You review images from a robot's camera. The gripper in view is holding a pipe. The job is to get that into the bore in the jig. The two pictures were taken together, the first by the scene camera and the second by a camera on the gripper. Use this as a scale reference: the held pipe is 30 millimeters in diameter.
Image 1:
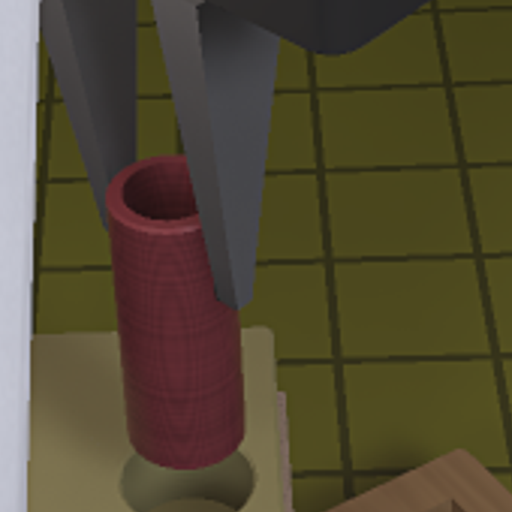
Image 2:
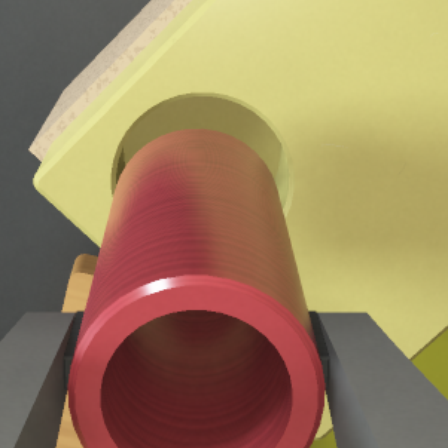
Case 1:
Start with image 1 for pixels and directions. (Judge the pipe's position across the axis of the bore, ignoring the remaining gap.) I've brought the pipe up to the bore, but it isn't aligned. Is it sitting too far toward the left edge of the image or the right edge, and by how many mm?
The right edge, 0.8 mm
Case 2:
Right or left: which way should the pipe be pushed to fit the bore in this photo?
It should be pushed to the left.
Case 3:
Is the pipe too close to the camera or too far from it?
Too close
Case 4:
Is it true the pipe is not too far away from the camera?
Yes
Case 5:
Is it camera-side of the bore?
Yes.
